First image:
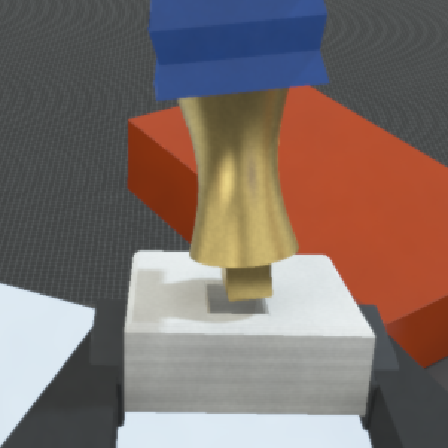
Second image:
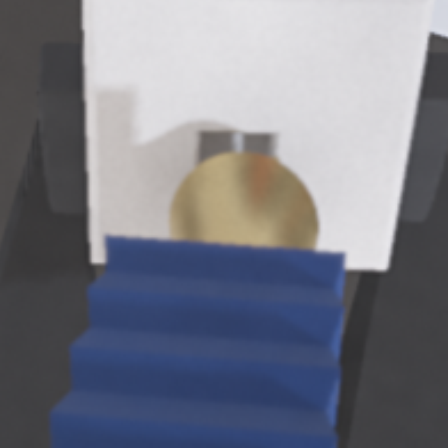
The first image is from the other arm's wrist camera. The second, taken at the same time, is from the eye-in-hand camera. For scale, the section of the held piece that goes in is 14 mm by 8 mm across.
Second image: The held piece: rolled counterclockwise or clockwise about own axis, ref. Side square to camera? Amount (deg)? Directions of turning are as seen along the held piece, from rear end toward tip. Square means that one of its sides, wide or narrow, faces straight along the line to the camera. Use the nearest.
counterclockwise, 6°

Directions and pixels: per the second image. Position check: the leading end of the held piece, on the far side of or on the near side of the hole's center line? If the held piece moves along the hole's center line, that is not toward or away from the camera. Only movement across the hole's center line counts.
far side

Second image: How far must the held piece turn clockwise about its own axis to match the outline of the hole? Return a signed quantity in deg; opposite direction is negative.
2

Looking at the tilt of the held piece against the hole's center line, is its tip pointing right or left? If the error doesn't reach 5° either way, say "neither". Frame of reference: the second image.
right

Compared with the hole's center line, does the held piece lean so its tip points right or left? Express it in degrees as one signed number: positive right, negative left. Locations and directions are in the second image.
7

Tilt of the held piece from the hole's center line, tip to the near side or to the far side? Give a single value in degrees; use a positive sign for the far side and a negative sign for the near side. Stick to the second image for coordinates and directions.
3

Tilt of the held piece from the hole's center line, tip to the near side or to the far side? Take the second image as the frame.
far side

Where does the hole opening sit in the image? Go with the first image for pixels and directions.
(235, 296)

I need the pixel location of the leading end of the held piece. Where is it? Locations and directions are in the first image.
(246, 287)

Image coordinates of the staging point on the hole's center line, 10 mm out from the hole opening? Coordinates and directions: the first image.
(238, 245)

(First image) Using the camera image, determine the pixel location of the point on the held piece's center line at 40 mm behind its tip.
(229, 60)

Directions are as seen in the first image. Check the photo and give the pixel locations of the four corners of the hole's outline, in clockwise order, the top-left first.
(206, 281), (257, 282), (266, 313), (210, 311)

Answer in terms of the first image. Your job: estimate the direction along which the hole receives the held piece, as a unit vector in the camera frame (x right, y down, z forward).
[-0.03, 0.91, 0.41]

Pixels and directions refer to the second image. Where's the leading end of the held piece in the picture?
(248, 198)

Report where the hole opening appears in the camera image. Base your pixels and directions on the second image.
(234, 185)

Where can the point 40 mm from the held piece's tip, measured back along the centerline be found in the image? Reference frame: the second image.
(217, 389)

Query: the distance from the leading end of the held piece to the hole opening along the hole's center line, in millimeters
2.0 mm

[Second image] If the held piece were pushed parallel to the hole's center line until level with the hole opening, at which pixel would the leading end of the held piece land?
(247, 189)

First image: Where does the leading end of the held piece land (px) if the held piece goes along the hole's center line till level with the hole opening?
(245, 297)
